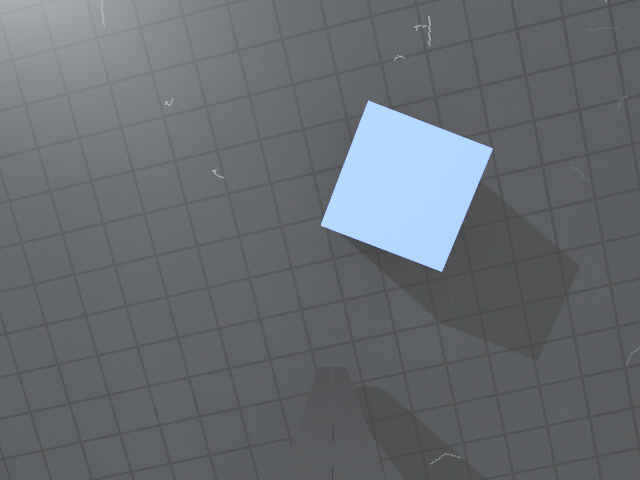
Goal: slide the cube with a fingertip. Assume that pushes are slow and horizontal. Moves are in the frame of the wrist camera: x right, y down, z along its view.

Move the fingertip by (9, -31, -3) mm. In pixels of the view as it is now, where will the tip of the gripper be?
(378, 225)

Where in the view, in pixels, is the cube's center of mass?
(396, 188)

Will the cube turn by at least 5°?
No

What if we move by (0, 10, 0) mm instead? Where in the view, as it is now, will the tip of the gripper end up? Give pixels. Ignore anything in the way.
(332, 423)
